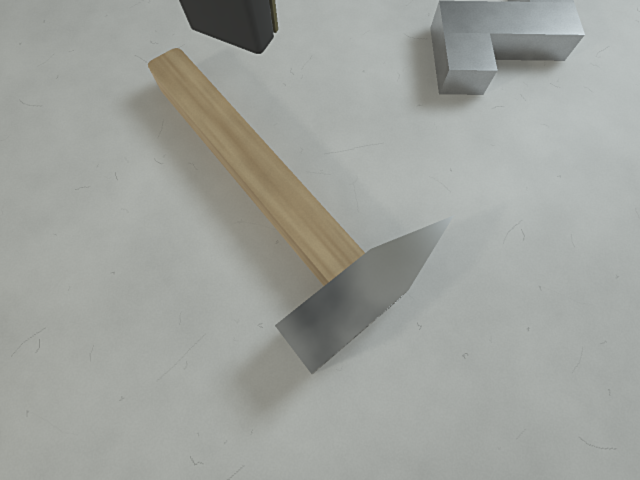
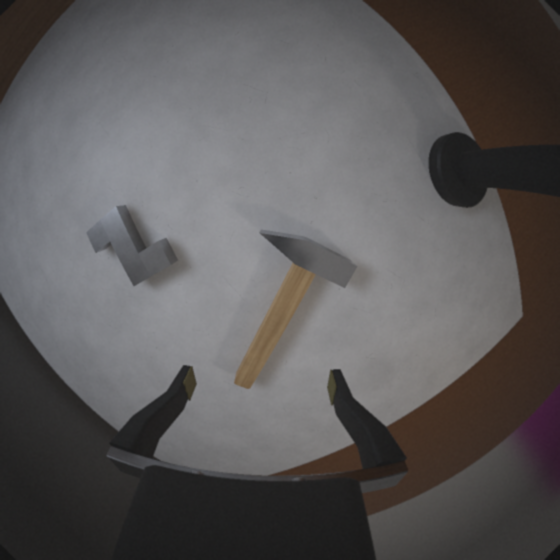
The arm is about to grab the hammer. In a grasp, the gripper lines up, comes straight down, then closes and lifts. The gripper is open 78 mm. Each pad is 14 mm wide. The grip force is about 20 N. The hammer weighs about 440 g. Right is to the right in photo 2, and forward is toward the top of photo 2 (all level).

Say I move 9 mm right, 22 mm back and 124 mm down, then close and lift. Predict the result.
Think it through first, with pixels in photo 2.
Open fingertips: [241, 314] and [314, 314]
Their height above the table: 16 mm
Way in: clear.
The fingers overlap it by 3 mm from their tips.
Width at the pads: 32 mm
Once gripped, the pads press on it about 10° from head-on.
Weight: about 440 g
Center of mass: [309, 265], 60 mm horizontally from the middle of where it's gripped
That's more twist than the pads can resist.
Answer: It swings in the fingers, since they grip too far from its center of mass.

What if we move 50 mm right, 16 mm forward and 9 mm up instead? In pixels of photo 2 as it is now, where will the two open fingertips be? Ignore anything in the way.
[280, 368] and [418, 359]

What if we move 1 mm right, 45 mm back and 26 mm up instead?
[201, 450] and [326, 454]

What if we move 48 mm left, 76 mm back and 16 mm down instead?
[167, 420] and [255, 431]

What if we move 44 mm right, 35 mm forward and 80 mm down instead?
[271, 275] and [365, 276]
